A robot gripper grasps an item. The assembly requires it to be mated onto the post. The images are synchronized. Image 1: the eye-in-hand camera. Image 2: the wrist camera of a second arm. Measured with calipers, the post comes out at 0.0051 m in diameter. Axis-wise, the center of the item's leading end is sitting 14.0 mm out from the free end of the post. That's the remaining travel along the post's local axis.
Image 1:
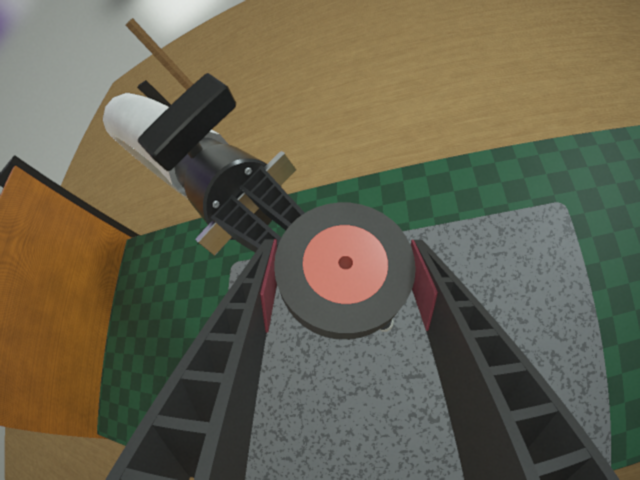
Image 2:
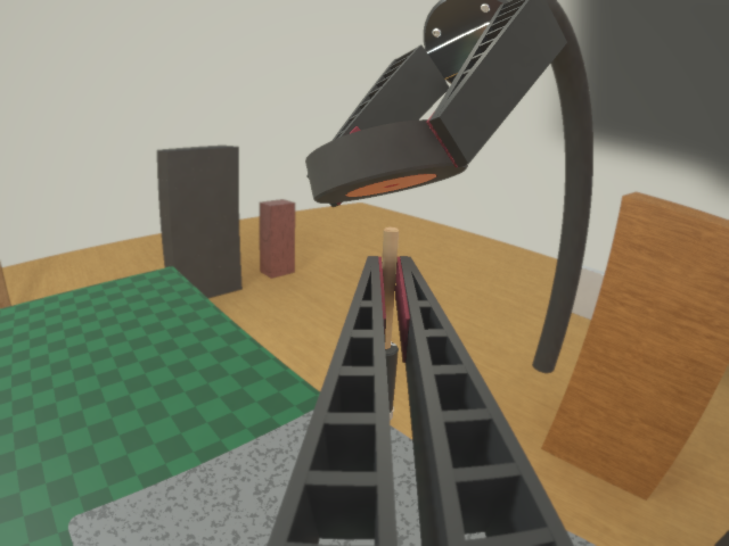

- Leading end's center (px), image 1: (343, 276)
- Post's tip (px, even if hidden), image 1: (348, 283)
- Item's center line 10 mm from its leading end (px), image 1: (345, 266)
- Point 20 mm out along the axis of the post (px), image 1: (332, 267)
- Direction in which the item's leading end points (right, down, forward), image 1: [0.01, 0.45, 0.89]
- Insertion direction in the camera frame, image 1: [0.37, 0.43, 0.82]
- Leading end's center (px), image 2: (391, 185)
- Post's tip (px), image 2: (391, 228)
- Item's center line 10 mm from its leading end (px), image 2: (384, 157)
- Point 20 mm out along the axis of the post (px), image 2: (394, 168)
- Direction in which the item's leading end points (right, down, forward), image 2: [0.22, 0.97, 0.09]
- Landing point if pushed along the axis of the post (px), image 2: (389, 226)
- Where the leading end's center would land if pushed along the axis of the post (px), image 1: (353, 287)
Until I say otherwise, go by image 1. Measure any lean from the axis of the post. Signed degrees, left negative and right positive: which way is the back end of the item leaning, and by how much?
+21°
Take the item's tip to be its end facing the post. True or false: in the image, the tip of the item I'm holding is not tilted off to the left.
False
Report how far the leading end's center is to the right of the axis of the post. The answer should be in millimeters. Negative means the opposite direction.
2
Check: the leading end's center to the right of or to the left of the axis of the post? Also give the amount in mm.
2 mm right
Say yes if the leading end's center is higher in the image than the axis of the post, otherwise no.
No
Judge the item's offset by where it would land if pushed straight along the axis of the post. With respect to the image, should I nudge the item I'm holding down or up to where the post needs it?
up
